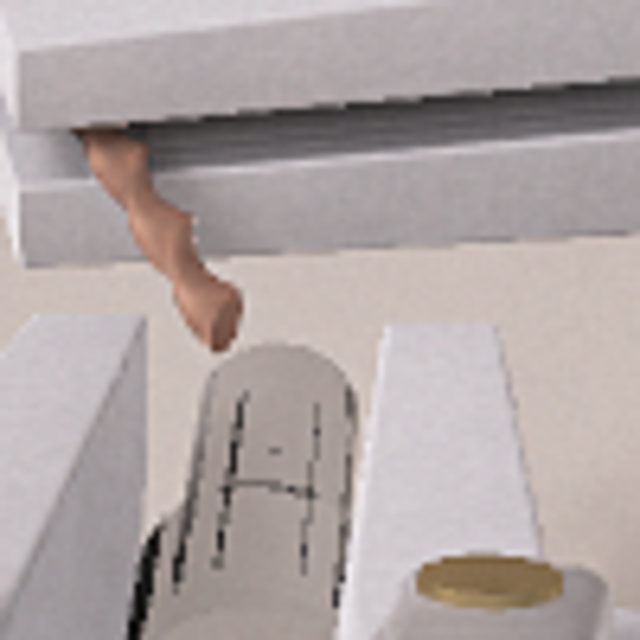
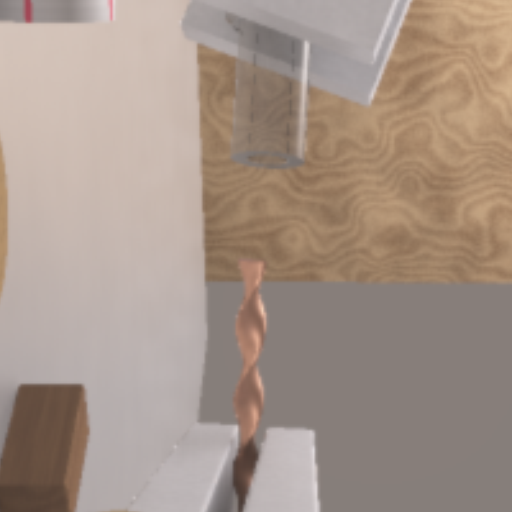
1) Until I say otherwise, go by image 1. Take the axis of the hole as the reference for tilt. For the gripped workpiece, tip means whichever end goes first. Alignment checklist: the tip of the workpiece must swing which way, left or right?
left

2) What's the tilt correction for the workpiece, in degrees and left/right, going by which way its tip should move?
21.8° left

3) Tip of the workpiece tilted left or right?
Right

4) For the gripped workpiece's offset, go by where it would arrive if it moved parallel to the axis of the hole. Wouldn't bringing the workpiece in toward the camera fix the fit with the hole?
Yes

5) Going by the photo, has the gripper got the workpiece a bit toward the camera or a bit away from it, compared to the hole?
A bit away from the camera, 2 mm.

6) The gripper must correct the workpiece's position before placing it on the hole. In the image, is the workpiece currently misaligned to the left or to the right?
To the left

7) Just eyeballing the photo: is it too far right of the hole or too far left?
It's too far left.
